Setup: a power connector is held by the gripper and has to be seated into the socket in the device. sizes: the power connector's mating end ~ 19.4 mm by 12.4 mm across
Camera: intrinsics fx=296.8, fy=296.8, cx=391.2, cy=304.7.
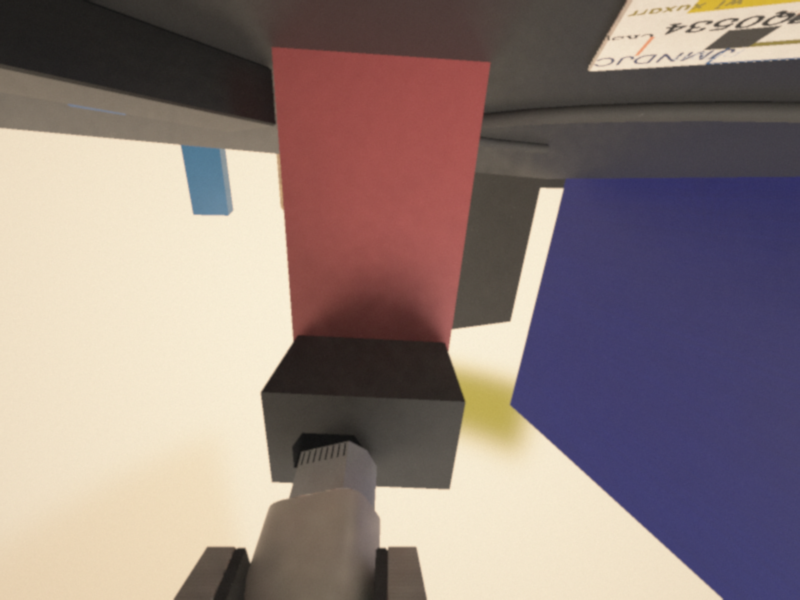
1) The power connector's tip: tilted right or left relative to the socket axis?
Left

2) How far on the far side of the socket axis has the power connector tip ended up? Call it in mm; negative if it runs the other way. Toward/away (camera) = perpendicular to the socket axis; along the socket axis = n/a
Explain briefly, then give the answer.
Tip at [335, 459], socket at [328, 452]
Gap along the axis ≈ 2.5 mm
Pushed straight in, it lands at [336, 451]
Its miss has a component of 1.6 px towards the camera
Scale that way ≈ 2.68 px/mm
Offset = 1.6 / 2.68 = 0.6 mm
So: -0.6

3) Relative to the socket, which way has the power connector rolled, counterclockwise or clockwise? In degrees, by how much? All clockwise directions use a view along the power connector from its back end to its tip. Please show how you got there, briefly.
Across its tip, its midline runs from [303, 466] to [368, 452]
Matched to the socket, that would run from [299, 458] to [371, 460]
So it's rolled about 22° counterclockwise
So: Counterclockwise, 22°

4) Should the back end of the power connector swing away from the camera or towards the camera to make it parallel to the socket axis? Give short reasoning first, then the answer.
If it were straight, the power connector would be seen about 50° from end-on
It's seen about 58° from end-on
Its back end leans 58 - 50 = 8° away from the camera, so its tip points towards the camera
So: Towards

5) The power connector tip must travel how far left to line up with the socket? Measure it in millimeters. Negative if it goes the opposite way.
+2.2

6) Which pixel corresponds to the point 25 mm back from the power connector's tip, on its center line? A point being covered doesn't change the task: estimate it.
[314, 579]

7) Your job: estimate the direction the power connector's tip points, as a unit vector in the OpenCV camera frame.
[0.00, -0.50, 0.87]

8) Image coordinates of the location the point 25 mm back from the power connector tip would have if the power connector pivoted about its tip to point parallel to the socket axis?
[312, 570]
